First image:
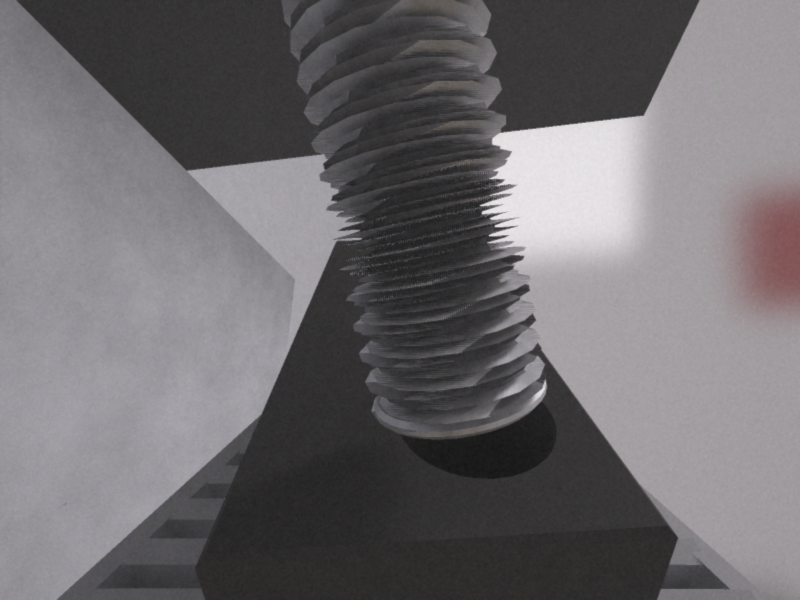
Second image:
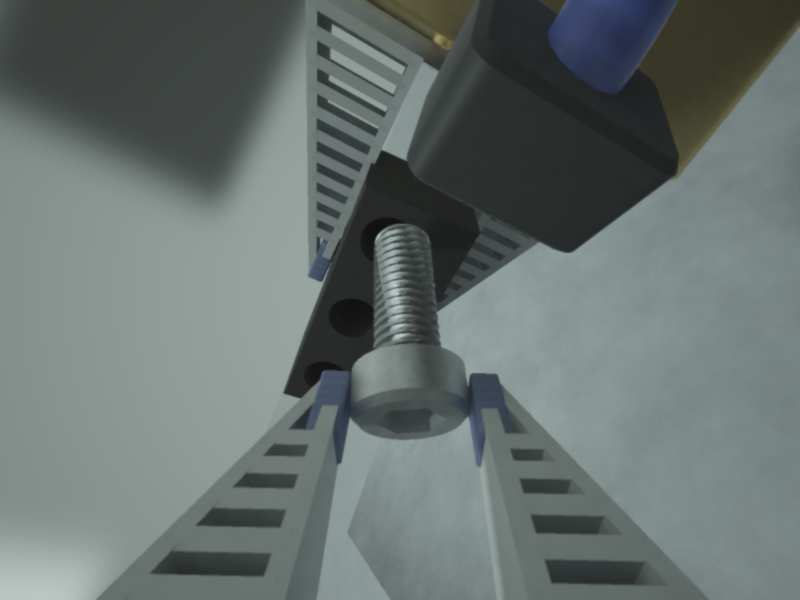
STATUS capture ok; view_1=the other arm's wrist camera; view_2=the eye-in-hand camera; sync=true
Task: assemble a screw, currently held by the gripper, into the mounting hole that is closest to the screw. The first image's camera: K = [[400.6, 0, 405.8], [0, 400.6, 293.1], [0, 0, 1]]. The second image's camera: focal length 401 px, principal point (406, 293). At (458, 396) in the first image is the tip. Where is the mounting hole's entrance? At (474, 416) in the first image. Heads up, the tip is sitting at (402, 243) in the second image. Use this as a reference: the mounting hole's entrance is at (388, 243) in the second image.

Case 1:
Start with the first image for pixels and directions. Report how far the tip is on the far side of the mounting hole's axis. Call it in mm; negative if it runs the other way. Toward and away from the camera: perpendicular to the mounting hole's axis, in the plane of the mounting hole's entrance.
-5

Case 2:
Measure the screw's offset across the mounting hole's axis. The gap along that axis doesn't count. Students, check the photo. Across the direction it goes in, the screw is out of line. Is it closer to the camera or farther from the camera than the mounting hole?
Closer

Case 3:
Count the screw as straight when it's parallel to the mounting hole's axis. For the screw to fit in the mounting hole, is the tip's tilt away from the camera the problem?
No

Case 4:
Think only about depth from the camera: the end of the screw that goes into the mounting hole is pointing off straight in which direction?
Toward the camera

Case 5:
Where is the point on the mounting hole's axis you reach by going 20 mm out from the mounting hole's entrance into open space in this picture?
(485, 234)

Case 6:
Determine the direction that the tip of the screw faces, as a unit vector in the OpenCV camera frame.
[0.20, 0.97, 0.14]

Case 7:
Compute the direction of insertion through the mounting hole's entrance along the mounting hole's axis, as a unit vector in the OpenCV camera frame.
[0.01, 0.93, 0.37]

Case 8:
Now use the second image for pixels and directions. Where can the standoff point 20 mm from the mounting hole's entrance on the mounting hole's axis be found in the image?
(383, 279)

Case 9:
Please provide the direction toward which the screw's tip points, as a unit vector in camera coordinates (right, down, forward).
[-0.04, -0.78, 0.62]

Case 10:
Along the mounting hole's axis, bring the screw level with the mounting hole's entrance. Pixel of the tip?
(402, 233)

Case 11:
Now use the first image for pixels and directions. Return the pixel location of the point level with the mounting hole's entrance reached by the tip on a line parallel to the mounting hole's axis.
(456, 449)
